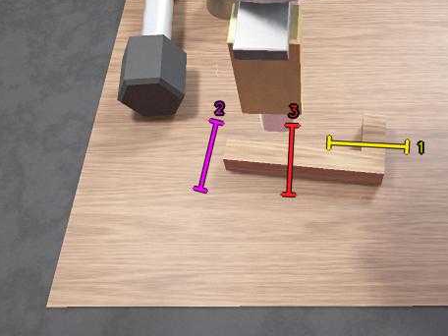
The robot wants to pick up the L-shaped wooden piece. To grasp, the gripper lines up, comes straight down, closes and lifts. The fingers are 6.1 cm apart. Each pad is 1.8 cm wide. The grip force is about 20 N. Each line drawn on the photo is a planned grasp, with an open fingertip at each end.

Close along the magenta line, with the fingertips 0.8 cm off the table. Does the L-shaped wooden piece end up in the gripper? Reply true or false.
false
